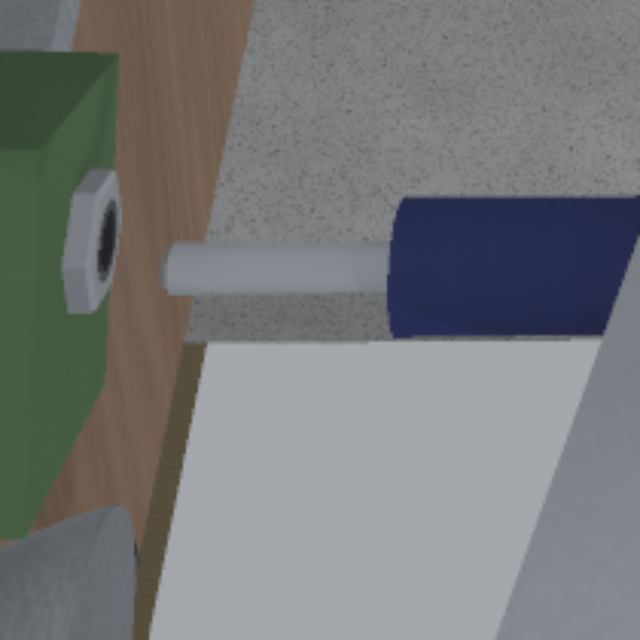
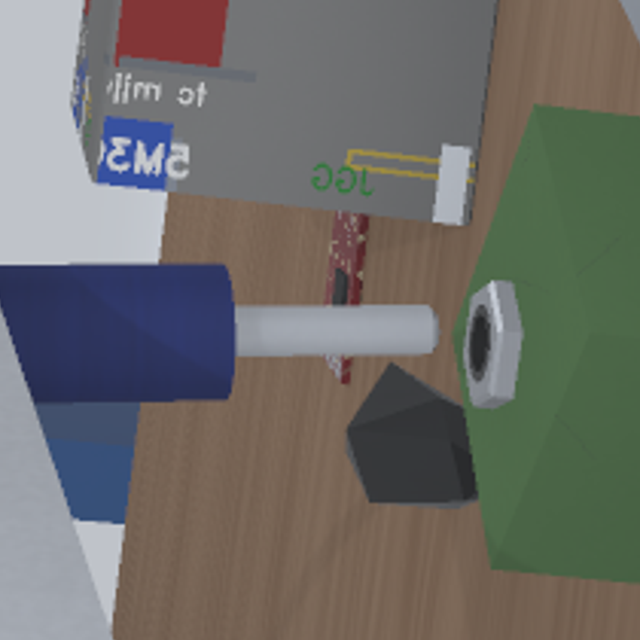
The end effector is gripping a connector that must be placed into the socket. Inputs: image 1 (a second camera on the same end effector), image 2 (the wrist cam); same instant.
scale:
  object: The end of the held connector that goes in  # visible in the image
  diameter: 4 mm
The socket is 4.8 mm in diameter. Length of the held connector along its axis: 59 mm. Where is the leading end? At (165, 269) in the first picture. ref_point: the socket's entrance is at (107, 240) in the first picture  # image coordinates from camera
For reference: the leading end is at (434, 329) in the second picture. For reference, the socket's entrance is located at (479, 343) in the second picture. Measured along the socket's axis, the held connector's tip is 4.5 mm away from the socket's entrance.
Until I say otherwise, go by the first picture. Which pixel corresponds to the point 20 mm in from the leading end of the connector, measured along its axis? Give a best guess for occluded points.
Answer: (425, 266)

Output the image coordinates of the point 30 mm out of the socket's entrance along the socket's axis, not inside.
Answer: (499, 242)

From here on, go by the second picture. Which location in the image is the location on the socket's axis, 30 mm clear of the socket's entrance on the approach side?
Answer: (131, 305)

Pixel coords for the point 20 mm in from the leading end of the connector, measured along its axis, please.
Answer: (199, 331)

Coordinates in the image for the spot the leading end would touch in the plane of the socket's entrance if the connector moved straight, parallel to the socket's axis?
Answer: (486, 335)

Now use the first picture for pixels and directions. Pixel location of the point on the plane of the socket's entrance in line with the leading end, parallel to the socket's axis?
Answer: (104, 269)

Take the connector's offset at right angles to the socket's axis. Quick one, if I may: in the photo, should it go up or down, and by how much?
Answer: Up, 2 mm

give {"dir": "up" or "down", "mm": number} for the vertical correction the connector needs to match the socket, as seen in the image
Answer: {"dir": "up", "mm": 2}

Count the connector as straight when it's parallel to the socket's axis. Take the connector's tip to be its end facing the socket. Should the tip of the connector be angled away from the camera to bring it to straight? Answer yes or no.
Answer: no

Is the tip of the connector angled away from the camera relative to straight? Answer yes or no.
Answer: yes

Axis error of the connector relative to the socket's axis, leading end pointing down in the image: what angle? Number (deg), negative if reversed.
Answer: 1

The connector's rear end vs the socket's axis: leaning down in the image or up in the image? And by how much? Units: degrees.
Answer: 1° up

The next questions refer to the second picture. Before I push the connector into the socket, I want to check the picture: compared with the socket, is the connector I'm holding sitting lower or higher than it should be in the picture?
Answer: higher
